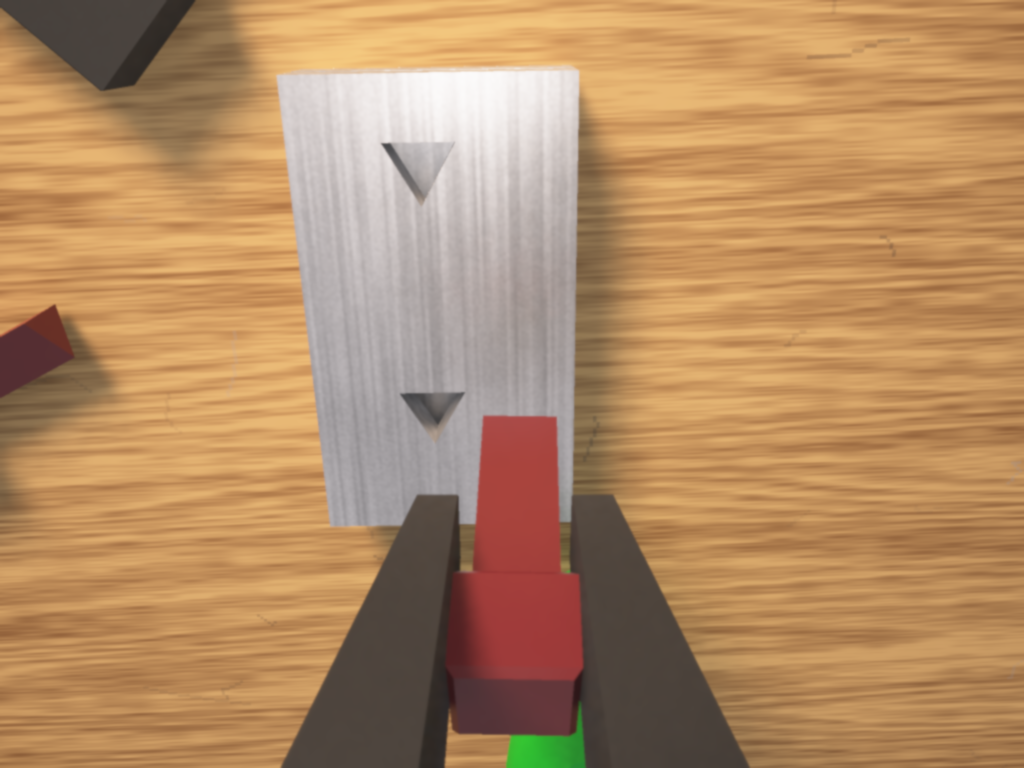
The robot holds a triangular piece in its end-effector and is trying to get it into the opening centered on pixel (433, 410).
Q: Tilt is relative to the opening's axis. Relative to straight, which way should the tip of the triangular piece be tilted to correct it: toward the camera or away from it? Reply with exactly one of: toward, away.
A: away
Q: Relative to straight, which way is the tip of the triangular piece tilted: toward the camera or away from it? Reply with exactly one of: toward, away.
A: toward
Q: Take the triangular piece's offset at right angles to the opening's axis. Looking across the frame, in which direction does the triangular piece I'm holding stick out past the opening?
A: To the right.
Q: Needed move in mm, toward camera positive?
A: -7.3 mm
